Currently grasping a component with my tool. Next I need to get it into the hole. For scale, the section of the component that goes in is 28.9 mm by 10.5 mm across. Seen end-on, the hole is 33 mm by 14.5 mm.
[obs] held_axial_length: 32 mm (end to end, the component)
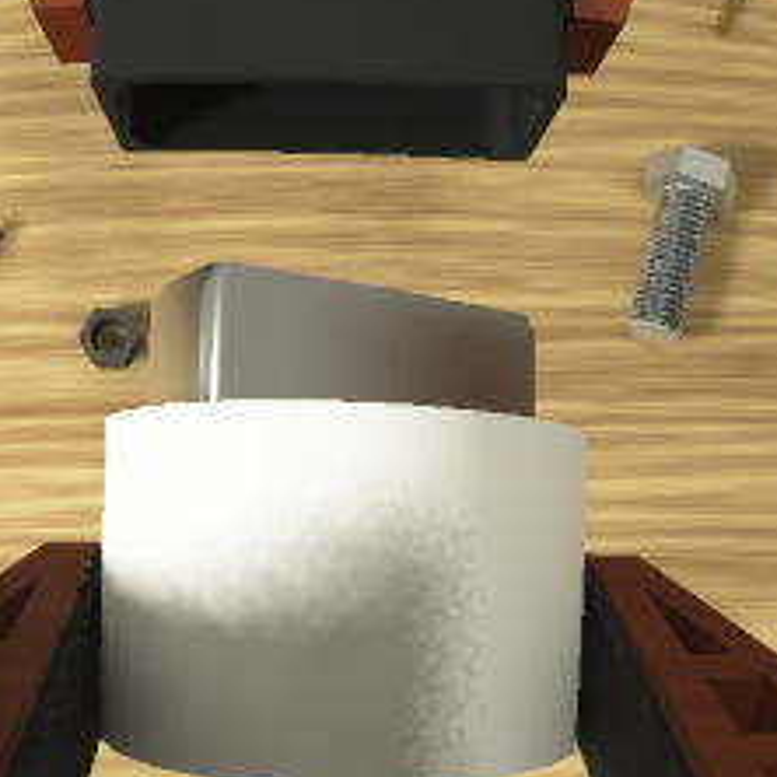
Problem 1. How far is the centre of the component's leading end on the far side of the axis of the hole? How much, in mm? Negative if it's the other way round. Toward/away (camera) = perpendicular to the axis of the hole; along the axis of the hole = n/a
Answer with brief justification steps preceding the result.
Leading end at (352, 300), hole at (327, 118)
Gap along the axis ≈ 15.4 mm
Pushed straight in, it lands at (354, 109)
Its miss has a component of 9.1 px to the near side
Scale that way ≈ 4.67 px/mm
Offset = 9.1 / 4.67 = 1.9 mm
Answer: -1.9

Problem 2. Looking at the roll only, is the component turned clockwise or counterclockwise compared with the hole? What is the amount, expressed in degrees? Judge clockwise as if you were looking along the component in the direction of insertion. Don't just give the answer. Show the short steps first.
Across its leading end, its midline runs from (185, 274) to (492, 324)
Matched to the hole, that would run from (169, 296) to (533, 308)
So it's rolled about 31° clockwise
Answer: Clockwise, 31°

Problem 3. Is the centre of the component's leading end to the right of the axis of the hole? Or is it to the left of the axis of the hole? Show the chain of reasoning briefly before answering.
Leading end at (352, 300), hole at (327, 118)
Gap along the axis ≈ 15.4 mm
Pushed straight in, it lands at (354, 109)
Its miss has a component of 26.8 px right
Scale that way ≈ 12.76 px/mm
Offset = 26.8 / 12.76 = 2.1 mm
Answer: Right

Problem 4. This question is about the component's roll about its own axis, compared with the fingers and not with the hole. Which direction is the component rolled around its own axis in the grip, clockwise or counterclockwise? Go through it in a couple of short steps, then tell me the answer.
Across its leading end, its midline runs from (185, 274) to (492, 324)
Square in the fingers, that would run from (169, 296) to (533, 308)
So it's rolled about 31° clockwise
Answer: Clockwise

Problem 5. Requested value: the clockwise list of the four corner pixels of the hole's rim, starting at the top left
(105, 83), (552, 93), (516, 157), (134, 148)

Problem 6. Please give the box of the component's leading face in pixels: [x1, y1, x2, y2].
[156, 259, 534, 332]

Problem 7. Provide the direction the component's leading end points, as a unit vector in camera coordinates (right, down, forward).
[0.03, -1.00, 0.02]

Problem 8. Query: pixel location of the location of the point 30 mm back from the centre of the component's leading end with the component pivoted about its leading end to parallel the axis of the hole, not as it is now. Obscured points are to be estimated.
(344, 704)
